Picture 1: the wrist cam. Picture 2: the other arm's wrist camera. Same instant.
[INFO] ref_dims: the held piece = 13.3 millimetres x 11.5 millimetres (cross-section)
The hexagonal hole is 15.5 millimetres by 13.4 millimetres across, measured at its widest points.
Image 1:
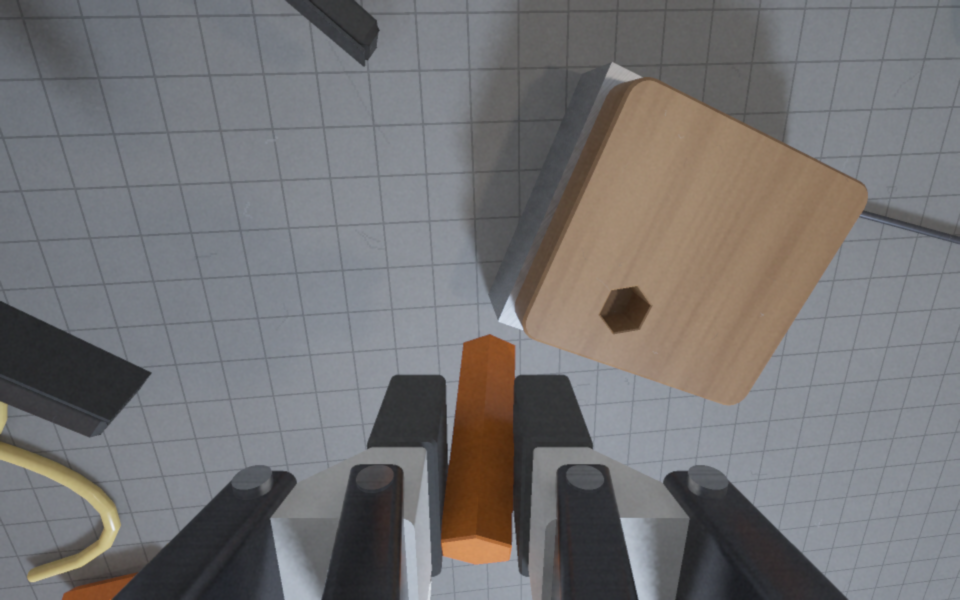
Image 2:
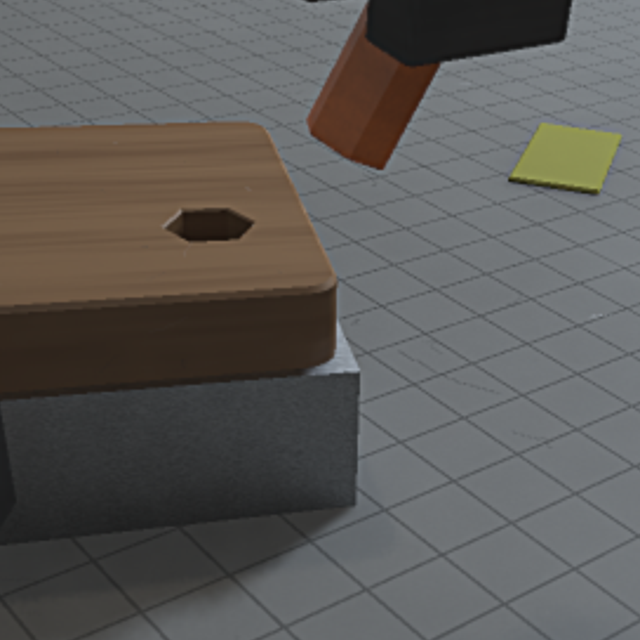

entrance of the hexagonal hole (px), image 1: (625, 310)
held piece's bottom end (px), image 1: (489, 352)
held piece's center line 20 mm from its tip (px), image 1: (483, 431)
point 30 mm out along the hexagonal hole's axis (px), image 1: (675, 354)
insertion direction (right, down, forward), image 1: [-0.10, -0.33, 0.94]
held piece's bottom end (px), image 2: (343, 146)
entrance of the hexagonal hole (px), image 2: (209, 224)
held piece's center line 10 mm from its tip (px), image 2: (377, 83)
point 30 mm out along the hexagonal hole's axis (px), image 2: (202, 51)
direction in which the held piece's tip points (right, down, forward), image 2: [-0.50, 0.80, 0.33]
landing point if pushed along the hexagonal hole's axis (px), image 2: (339, 327)
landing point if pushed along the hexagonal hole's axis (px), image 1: (476, 308)

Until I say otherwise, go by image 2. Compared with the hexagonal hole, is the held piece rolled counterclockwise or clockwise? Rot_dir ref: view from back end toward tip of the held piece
counterclockwise

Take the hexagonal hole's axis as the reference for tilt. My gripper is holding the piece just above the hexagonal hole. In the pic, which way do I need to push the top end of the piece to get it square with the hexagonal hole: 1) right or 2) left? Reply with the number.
2

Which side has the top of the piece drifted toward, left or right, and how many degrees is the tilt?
Right, 27°

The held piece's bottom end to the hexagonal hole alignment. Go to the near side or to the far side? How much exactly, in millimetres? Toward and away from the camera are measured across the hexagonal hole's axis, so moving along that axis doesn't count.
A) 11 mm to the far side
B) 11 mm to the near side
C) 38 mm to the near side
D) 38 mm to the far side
D

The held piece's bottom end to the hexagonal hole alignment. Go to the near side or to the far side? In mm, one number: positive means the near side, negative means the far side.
-38

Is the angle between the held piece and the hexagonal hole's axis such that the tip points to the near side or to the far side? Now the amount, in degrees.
near side, 6 degrees

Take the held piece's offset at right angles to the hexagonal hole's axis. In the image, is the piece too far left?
No
